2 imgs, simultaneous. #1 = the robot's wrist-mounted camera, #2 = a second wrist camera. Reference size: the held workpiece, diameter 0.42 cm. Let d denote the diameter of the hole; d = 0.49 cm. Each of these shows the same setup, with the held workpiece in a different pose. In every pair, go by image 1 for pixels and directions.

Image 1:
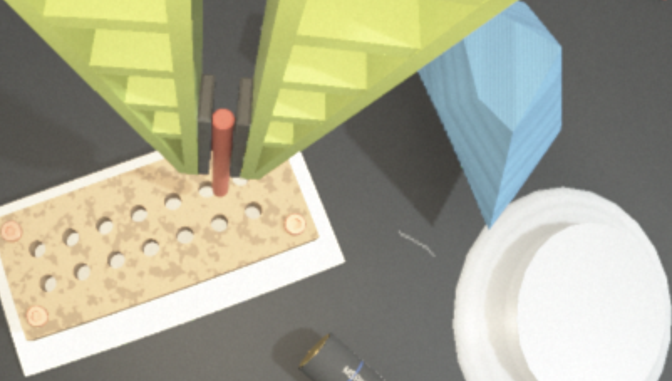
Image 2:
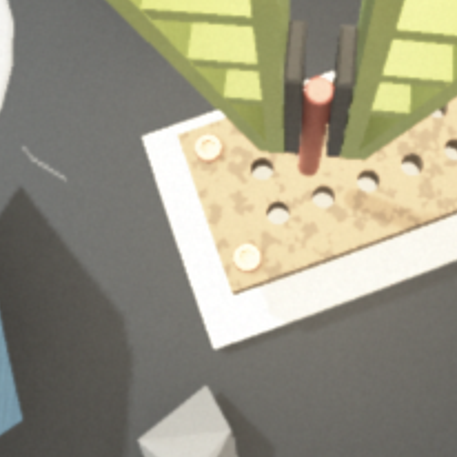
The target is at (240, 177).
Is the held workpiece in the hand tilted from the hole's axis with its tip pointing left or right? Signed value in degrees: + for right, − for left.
1

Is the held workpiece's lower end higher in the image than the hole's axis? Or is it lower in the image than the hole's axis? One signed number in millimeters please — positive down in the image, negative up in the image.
7

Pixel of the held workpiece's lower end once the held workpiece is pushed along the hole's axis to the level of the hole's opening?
(219, 200)

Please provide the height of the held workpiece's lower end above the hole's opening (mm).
12

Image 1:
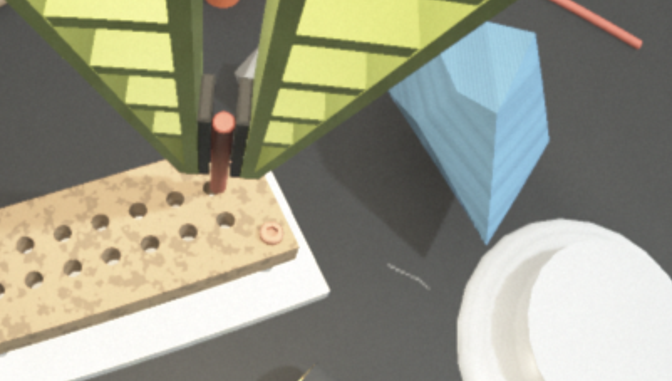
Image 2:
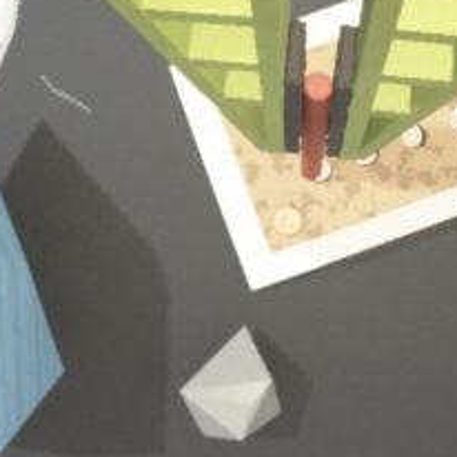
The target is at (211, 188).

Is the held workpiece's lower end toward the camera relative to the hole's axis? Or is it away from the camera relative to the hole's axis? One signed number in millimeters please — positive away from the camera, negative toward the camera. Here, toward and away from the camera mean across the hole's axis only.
0

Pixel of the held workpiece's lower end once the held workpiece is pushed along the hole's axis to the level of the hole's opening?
(218, 188)

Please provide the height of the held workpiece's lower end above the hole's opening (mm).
1

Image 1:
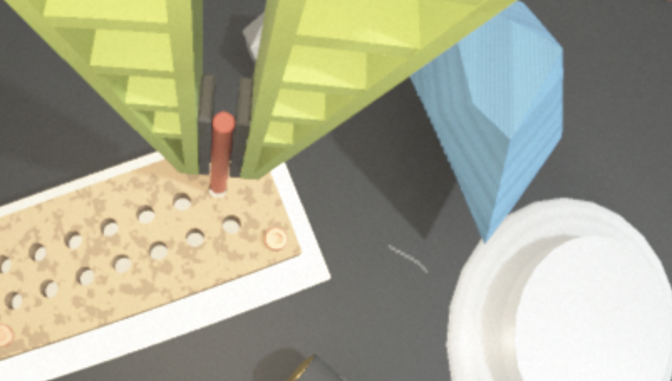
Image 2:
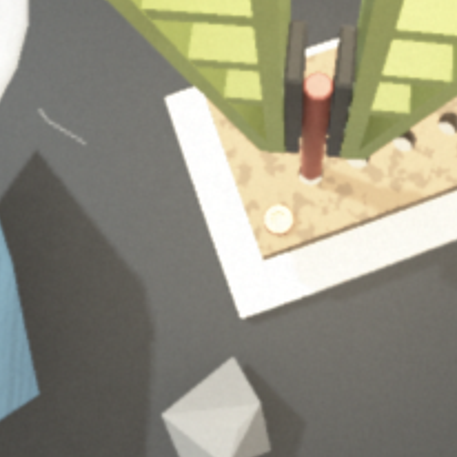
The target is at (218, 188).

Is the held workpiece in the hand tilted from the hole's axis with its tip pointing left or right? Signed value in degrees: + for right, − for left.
0

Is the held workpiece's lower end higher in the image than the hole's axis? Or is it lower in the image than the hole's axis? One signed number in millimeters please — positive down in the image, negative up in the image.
0

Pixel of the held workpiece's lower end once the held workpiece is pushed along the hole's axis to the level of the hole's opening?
(218, 188)

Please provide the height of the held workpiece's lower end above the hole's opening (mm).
2

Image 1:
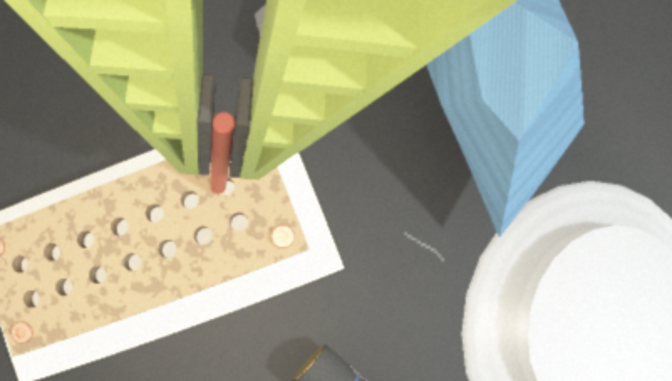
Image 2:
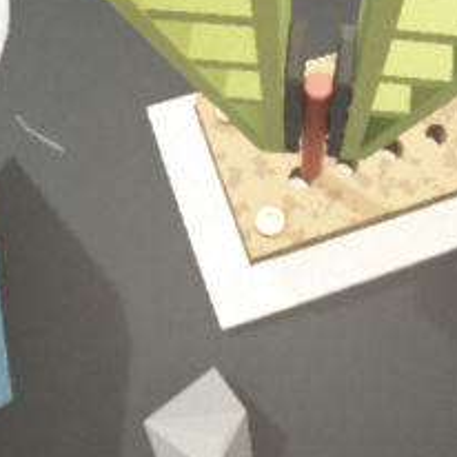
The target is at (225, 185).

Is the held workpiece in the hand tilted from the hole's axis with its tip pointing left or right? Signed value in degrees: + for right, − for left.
-6

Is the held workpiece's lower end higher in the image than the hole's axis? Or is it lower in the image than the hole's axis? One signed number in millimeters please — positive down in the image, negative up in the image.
1

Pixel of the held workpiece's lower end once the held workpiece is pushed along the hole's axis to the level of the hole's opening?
(219, 188)

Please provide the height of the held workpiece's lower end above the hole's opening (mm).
3
